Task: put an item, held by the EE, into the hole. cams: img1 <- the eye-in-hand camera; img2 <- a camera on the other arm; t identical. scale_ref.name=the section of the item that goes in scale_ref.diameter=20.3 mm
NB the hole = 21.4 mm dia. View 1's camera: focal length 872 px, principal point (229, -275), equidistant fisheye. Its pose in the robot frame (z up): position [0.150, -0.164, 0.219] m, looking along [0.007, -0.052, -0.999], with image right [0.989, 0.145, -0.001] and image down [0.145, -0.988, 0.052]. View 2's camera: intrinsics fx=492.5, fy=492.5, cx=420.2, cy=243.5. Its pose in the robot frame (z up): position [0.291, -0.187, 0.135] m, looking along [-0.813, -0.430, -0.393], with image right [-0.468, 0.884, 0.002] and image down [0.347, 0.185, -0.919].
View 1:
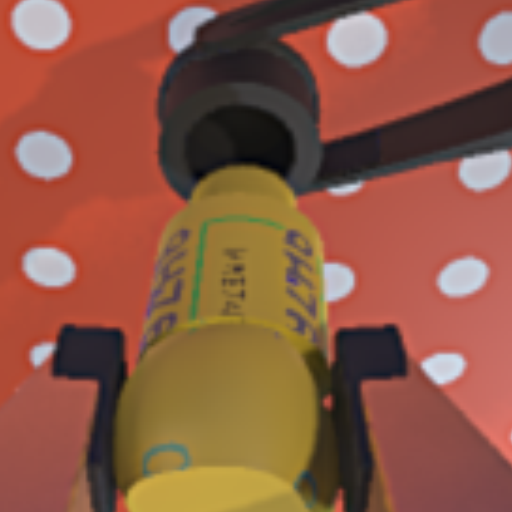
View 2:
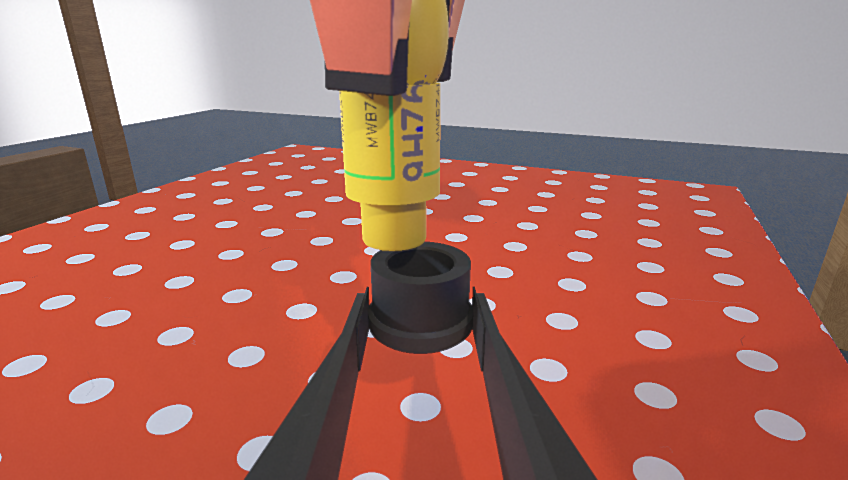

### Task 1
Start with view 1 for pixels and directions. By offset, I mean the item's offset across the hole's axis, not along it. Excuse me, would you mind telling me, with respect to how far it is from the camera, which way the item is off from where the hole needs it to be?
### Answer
Too far from the camera
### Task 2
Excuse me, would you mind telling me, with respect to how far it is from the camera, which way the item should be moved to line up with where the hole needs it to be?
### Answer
Nearer the camera
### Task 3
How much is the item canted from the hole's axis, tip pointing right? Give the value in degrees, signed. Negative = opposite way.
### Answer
3
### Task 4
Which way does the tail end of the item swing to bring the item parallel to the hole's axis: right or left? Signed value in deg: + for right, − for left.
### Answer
3
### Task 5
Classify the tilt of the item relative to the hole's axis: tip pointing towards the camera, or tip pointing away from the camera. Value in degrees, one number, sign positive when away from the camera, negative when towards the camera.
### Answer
-1
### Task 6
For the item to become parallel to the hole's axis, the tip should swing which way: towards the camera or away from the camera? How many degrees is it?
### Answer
away, 1°
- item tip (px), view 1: (243, 206)
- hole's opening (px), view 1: (239, 153)
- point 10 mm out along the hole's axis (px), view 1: (240, 180)
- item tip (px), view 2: (394, 239)
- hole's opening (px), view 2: (420, 260)
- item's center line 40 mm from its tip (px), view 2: (390, 110)
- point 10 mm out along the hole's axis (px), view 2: (420, 231)
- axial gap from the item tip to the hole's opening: 6.3 mm
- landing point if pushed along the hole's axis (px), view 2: (395, 257)
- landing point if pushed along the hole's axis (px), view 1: (242, 189)
